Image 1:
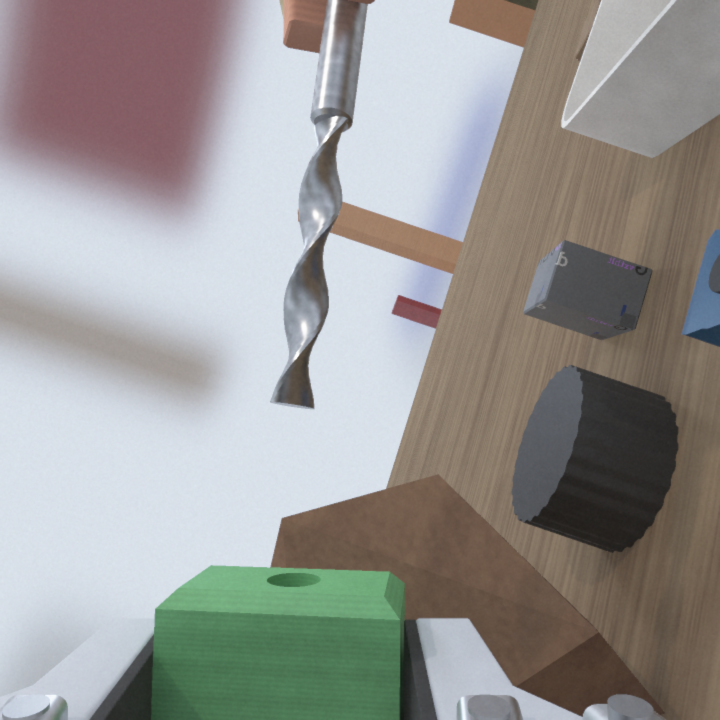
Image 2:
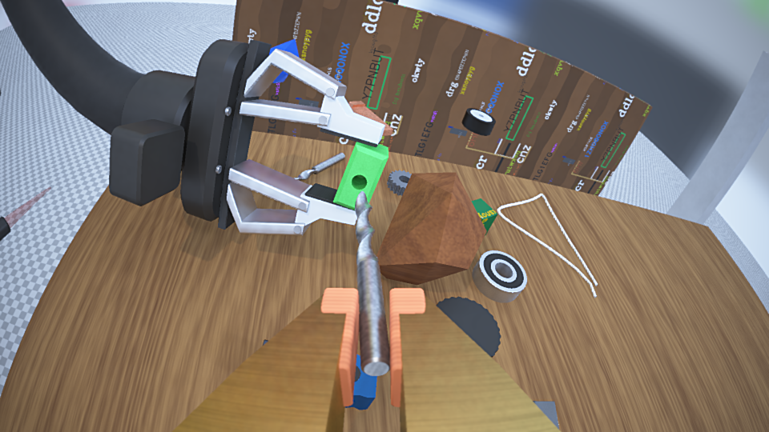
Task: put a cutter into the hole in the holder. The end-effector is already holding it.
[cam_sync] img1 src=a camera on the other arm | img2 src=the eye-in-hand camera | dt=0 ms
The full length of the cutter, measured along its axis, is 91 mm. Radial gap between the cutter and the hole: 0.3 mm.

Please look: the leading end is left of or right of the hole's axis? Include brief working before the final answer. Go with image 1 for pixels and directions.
Leading end at [292, 405], hole at [294, 579]
Gap along the axis ≈ 26.1 mm
Pushed straight in, it lands at [289, 574]
Its miss has a component of 4.7 px left
Scale that way ≈ 6.57 px/mm
Offset = 4.7 / 6.57 = 0.7 mm
Answer: Left
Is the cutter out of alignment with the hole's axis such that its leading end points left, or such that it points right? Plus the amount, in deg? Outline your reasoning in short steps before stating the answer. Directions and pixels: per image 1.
Leading end at [292, 405]
50 mm back along its center line: [330, 125]
If it were straight, that would be at [298, 104]
The difference has a component of 33.6 px right
At about 5.86 px/mm, that's 33.6 / 5.86 = 5.7 mm
Its rear end leans asin(5.7 / 50) = 7° that way, so its leading end points left
Answer: 7° left
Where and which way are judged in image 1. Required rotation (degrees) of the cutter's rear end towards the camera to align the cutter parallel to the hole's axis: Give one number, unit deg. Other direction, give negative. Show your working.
Leading end at [292, 405]
50 mm back along its center line: [330, 125]
If it were straight, that would be at [298, 104]
The difference has a component of 14.8 px farther from the camera
At about 2.8 px/mm, that's 14.8 / 2.8 = 5.3 mm
Its rear end leans asin(5.3 / 50) = 6° that way, so its leading end points closer to the camera
Answer: 6
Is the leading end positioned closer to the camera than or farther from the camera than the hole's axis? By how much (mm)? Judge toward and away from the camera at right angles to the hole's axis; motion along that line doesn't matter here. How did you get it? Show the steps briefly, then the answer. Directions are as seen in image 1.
Image 1: leading end at [292, 405], hole at [294, 579]
Image 2: leading end at [363, 198], hole at [359, 182]
Let g be the gap along the axis, d the offset away from image 1's camera, and s the offset to the right in image 1
s ≈ -0.7 mm
In image 1 it looks 26.1 mm out along the axis: 0.97 g + 0.25 d = 26.1
In image 2 it looks 3.3 mm across the axis (right is positive): 1.0 d + 0.06 s = 3.3
Solving: g = 26.0 mm, d = 3.3 mm
Answer: 3.3 mm farther
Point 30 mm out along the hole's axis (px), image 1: [297, 380]
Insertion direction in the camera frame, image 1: [-0.01, 1.00, -0.09]
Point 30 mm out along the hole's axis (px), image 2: [354, 201]
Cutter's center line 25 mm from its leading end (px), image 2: [365, 227]
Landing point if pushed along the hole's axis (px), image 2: [365, 182]
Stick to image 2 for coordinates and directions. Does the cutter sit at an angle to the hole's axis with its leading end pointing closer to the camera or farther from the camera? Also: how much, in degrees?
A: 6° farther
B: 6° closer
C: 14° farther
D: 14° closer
B
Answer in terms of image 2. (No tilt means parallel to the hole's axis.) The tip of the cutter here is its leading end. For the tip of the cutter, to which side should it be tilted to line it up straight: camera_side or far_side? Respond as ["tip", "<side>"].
["tip", "far_side"]
